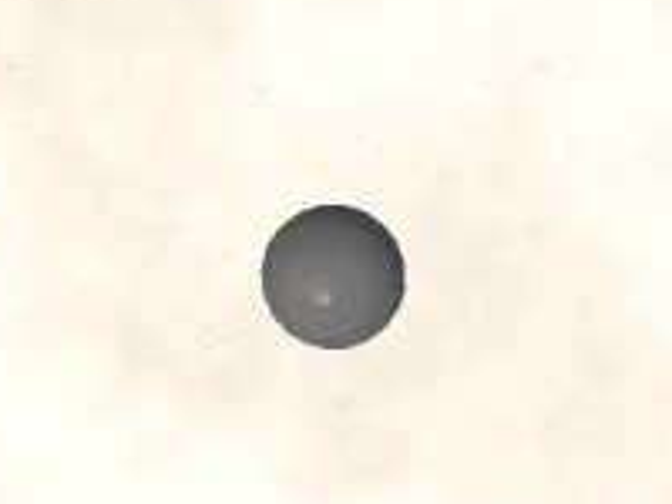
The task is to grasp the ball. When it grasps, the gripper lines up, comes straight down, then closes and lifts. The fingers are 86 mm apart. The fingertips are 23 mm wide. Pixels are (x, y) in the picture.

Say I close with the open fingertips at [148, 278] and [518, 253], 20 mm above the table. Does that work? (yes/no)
yes
